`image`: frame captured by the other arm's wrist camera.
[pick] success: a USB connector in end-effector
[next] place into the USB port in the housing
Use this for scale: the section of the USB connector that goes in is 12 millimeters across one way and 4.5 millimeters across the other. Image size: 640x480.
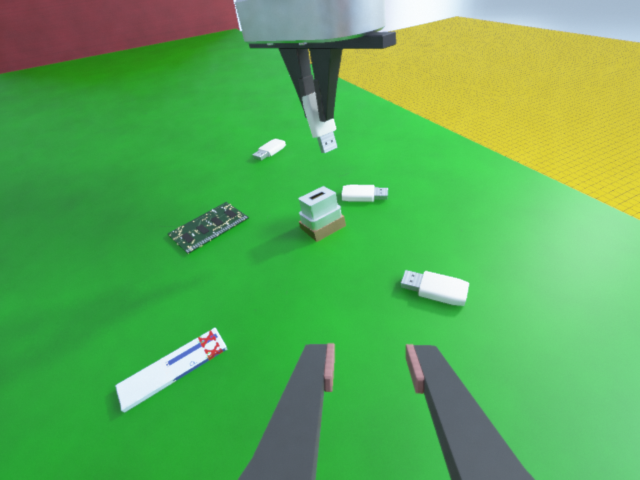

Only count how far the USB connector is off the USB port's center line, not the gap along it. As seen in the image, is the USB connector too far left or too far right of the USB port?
Too far right

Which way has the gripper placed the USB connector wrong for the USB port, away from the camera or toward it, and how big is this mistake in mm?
Away from the camera, 2.8 mm.

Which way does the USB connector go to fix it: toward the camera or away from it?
Toward the camera, 2.8 mm.

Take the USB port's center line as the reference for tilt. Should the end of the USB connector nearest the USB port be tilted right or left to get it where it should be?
left

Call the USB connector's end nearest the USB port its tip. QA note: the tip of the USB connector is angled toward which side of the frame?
Right

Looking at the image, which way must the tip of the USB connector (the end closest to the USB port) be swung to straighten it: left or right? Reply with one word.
left

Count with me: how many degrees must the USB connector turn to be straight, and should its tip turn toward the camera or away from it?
12 degrees, away from the camera.

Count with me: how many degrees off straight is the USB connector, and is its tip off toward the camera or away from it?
12 degrees, toward the camera.
